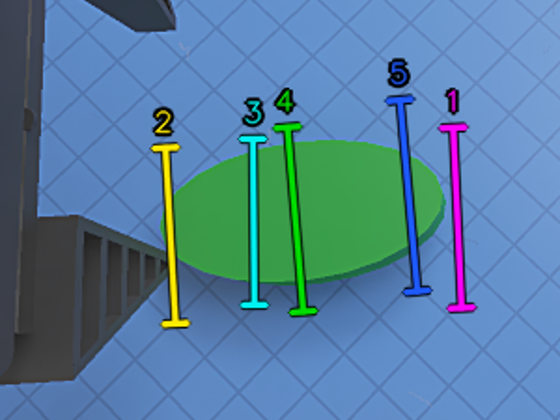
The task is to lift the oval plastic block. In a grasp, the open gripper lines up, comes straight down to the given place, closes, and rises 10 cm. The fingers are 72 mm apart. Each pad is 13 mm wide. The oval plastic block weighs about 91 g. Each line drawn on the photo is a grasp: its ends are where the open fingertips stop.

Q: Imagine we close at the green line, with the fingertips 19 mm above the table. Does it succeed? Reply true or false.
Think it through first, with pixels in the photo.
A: Open fingertips: [287, 127] and [303, 311]
Way in: clear.
The fingers overlap it by 4 mm from their tips.
Width at the pads: 53 mm
Once gripped, the pads press on it head-on.
Weight: about 91 g
Center of mass: [308, 214], 4 mm horizontally from the middle of where it's gripped
The pads can hold that.
Answer: true
